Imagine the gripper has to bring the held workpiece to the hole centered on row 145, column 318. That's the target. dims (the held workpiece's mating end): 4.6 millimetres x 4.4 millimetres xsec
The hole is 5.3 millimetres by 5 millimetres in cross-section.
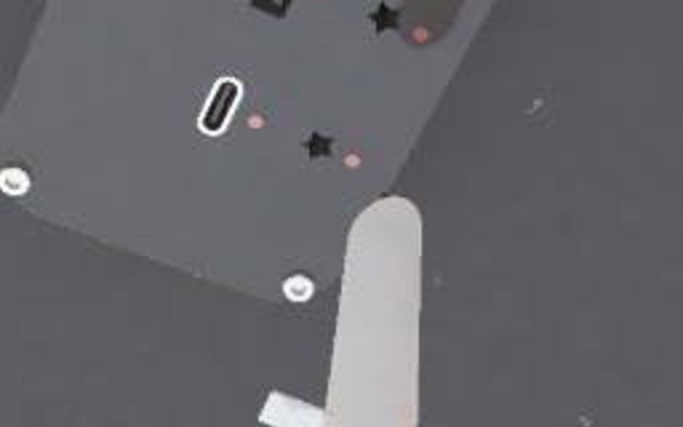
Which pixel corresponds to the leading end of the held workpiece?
[386, 206]

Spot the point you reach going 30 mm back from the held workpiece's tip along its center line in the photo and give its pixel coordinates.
[375, 354]

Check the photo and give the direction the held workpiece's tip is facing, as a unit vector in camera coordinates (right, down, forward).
[0.00, -0.36, 0.93]

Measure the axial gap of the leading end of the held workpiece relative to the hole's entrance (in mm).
25.8 mm

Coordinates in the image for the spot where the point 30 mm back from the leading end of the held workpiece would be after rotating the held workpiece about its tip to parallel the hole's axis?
[383, 369]

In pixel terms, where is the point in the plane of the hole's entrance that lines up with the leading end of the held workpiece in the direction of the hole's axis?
[388, 104]

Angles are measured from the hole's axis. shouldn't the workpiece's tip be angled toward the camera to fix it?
yes

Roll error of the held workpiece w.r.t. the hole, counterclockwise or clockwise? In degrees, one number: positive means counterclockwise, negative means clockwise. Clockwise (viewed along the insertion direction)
+1.0

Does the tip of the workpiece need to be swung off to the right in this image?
No.

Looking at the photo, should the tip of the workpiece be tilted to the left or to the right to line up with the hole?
To the left.

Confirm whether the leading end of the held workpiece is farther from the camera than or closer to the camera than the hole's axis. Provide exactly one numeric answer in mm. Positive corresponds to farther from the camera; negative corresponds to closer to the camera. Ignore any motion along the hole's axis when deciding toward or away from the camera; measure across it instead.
-7.6

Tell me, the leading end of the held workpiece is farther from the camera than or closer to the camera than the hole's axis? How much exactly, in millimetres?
Closer, 7.6 mm

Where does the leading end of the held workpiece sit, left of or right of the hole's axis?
Right
